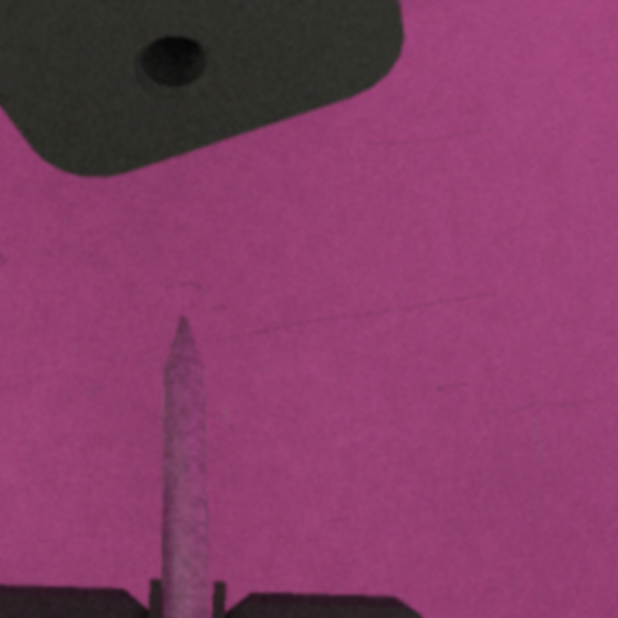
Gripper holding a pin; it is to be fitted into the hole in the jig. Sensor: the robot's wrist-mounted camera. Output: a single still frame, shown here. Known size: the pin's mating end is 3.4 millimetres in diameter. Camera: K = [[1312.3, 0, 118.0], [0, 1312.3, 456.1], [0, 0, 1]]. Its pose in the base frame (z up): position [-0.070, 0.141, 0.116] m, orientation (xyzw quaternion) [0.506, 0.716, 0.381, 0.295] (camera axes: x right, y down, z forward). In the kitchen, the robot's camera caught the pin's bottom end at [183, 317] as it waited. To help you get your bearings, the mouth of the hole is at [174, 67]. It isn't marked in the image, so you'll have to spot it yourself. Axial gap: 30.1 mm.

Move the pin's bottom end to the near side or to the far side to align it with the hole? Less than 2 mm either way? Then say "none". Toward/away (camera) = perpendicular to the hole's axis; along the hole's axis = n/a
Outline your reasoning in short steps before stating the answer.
Tip at [183, 317], hole at [174, 67]
Gap along the axis ≈ 30.1 mm
Pushed straight in, it lands at [187, 63]
Its miss has a component of 4.0 px to the near side
Scale that way ≈ 8.46 px/mm
Offset = 4.0 / 8.46 = 0.5 mm
Answer: none
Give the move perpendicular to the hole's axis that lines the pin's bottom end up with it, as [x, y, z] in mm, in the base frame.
[0.9, -1.0, 0.0]
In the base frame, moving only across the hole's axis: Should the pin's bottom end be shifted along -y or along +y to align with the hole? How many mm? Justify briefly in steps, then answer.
Move right ≈ -1.2 mm, along [-0.34, 0.94, 0.00]
Move to the far side ≈ 0.5 mm, along [0.94, 0.34, 0.00]
y: -1.2 × 0.94 + 0.5 × 0.34 = -1.0 mm
Answer: -y, 1.0 mm
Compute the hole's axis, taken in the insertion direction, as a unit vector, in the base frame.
[0.00, 0.00, -1.00]
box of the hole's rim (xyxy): [141, 41, 206, 92]
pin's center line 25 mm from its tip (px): [184, 610]
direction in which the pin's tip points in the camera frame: [0.02, -0.89, 0.45]
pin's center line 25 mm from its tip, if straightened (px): [180, 596]
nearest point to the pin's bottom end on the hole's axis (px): [168, 321]
